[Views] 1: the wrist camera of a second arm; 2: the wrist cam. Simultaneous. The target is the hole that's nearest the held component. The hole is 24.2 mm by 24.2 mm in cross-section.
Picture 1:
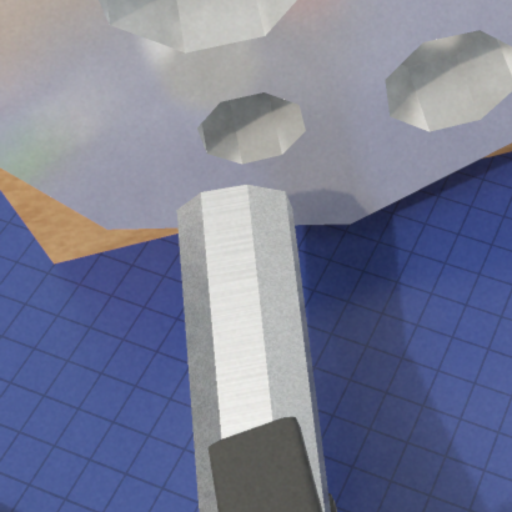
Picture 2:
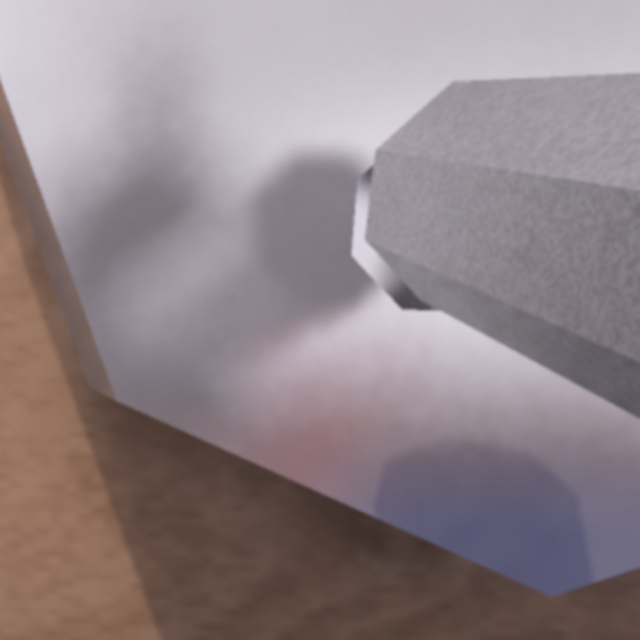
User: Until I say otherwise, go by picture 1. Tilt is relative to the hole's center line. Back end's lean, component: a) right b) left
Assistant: b

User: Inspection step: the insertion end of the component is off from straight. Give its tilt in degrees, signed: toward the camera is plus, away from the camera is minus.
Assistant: 12.2°

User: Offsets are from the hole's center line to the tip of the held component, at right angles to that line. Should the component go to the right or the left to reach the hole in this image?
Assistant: The right
